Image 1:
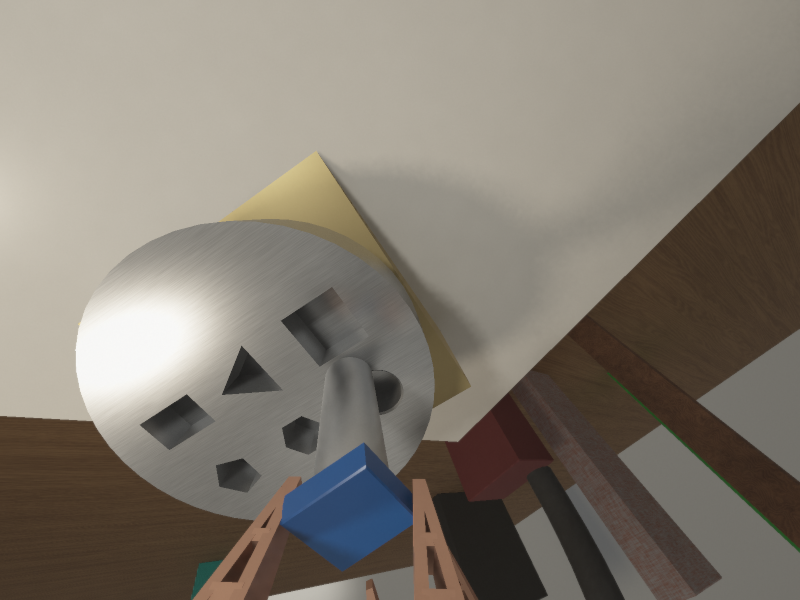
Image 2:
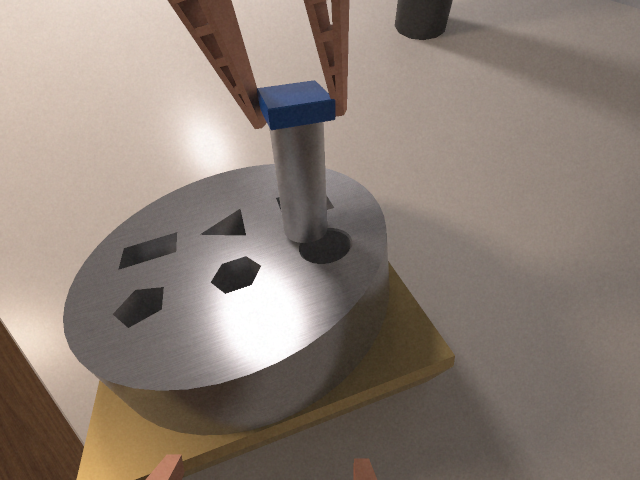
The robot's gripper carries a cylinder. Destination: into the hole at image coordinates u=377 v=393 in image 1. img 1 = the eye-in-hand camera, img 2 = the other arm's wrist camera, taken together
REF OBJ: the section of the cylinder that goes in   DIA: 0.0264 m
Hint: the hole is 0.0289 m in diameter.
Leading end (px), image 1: [349, 378]
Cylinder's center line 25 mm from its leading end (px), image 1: [350, 406]
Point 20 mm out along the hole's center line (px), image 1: [376, 416]
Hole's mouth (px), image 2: [325, 244]
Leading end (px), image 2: [305, 228]
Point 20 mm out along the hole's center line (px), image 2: [319, 216]
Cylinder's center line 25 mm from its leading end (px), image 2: [302, 193]
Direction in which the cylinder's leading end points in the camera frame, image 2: [0.04, 0.75, 0.66]
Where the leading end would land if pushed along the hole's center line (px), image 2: [306, 230]
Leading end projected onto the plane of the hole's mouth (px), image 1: [349, 376]
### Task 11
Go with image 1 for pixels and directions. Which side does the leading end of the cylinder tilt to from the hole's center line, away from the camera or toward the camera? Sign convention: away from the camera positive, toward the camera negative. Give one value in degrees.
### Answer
1
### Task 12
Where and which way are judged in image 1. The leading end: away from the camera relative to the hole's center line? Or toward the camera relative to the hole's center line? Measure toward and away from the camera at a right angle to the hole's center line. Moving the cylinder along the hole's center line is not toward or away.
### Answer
Toward
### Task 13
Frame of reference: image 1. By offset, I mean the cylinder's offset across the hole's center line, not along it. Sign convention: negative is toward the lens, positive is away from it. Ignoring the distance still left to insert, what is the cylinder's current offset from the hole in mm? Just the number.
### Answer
-9.7
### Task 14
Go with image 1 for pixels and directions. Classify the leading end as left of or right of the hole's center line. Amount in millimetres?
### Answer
16.7 mm left
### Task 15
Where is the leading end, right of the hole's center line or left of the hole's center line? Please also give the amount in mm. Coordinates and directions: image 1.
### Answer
16.7 mm left
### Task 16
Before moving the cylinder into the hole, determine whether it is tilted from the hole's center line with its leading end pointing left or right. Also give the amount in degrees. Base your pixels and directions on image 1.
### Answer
7° left
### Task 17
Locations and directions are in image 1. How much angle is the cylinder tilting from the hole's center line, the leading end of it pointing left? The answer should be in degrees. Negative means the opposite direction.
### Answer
7
